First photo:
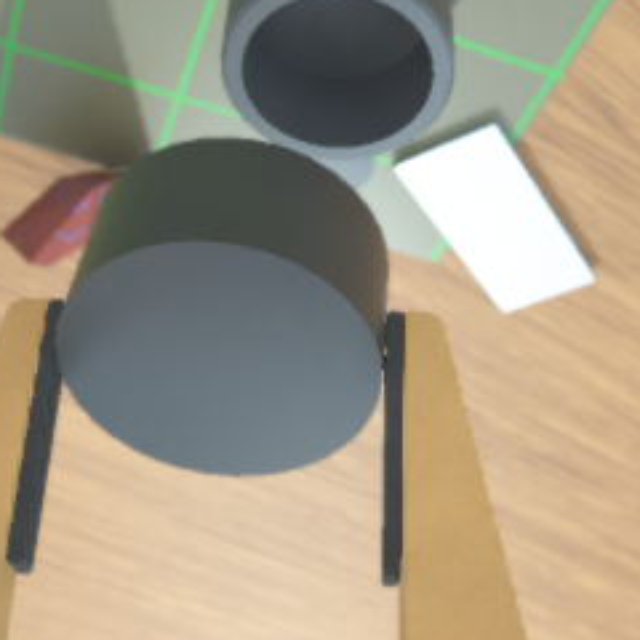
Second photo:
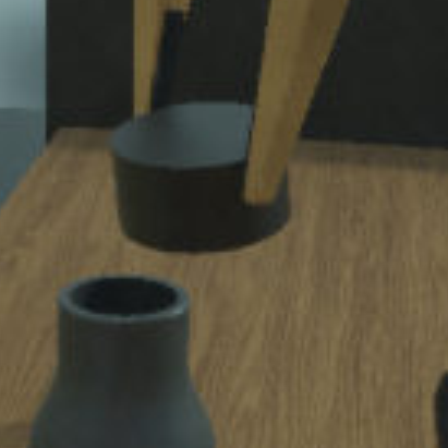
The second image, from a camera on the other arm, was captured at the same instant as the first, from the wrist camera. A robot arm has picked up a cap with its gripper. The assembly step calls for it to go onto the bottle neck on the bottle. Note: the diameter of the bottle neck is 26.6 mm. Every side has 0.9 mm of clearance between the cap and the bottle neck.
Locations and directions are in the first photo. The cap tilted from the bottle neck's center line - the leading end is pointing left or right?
right

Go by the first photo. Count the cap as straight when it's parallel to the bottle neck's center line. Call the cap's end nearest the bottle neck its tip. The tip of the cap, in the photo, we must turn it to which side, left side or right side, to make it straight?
left

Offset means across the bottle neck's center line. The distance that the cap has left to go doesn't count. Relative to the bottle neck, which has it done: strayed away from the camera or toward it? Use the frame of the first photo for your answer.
away

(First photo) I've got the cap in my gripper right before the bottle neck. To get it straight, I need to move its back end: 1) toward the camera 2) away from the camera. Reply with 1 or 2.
2

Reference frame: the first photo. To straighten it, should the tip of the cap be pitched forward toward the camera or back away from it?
The tip should be pitched forward toward the camera.
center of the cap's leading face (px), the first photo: [241, 261]
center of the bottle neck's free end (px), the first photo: [337, 75]
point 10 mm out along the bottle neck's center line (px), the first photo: [334, 135]
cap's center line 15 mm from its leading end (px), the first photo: [222, 354]
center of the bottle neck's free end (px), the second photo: [123, 296]
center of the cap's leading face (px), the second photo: [204, 217]
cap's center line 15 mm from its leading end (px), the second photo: [199, 145]
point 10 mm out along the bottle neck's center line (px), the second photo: [123, 248]
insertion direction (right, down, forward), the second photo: [0.00, 0.89, 0.45]
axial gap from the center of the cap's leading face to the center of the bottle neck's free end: 17.8 mm
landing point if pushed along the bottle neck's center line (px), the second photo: [202, 302]
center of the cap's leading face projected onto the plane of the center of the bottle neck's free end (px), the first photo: [252, 153]
